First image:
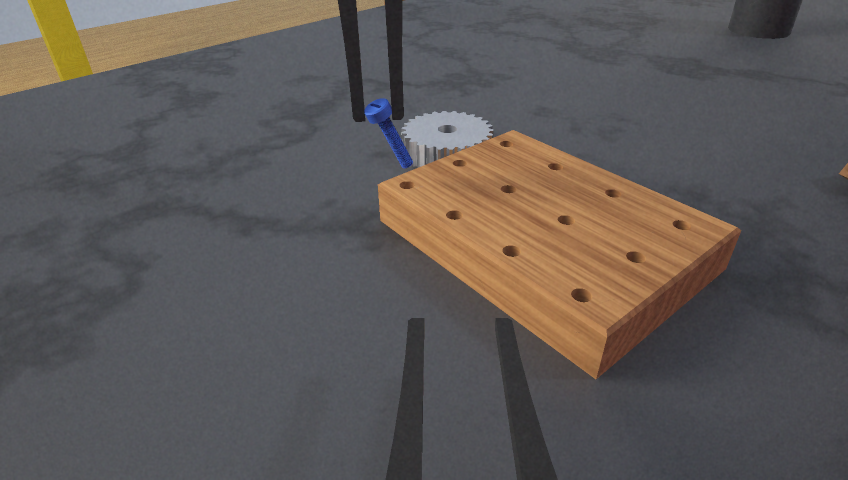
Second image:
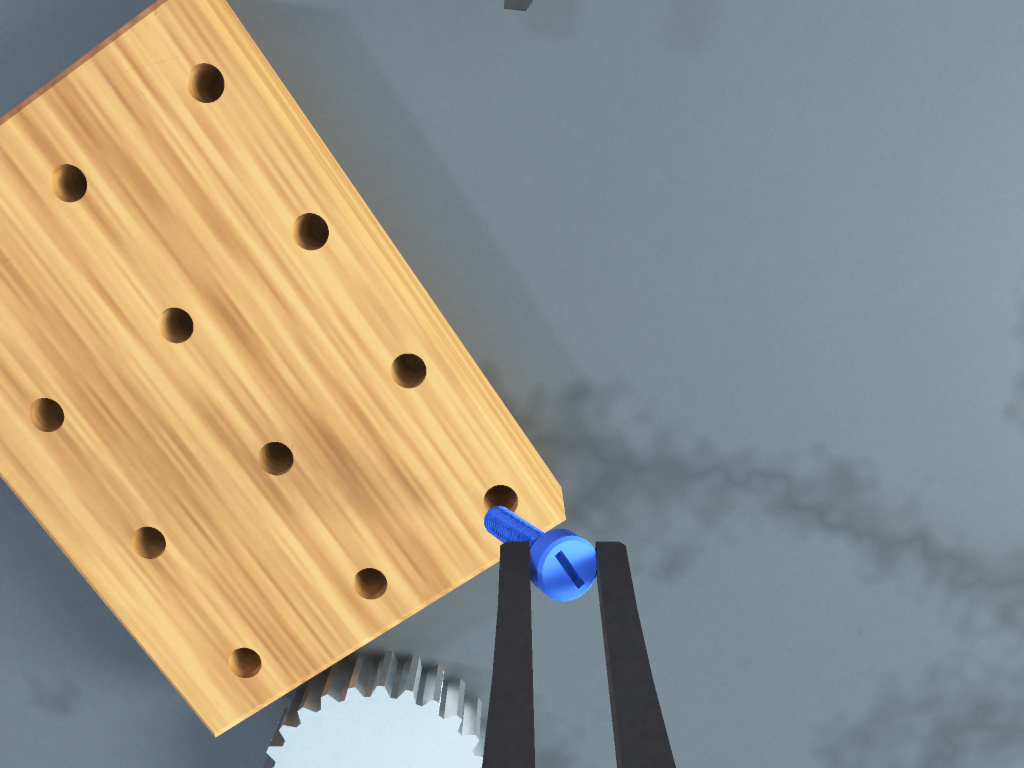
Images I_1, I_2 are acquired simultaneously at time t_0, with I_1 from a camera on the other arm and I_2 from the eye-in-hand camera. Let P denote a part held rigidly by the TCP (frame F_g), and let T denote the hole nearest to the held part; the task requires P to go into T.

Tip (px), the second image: (496, 519)
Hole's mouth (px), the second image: (500, 501)
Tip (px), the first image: (407, 164)
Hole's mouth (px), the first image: (407, 185)
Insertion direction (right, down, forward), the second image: [0.00, -0.23, 0.97]
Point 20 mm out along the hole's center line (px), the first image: (405, 146)
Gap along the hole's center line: 11.0 mm

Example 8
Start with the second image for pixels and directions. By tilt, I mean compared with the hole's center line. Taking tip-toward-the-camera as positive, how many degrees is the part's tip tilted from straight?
-6 degrees
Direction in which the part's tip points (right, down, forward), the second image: [-0.39, -0.13, 0.91]
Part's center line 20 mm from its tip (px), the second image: (538, 548)
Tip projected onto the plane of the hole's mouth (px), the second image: (497, 500)
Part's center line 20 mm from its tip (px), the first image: (388, 129)
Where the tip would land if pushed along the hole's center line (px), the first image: (408, 185)
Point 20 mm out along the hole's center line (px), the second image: (499, 537)
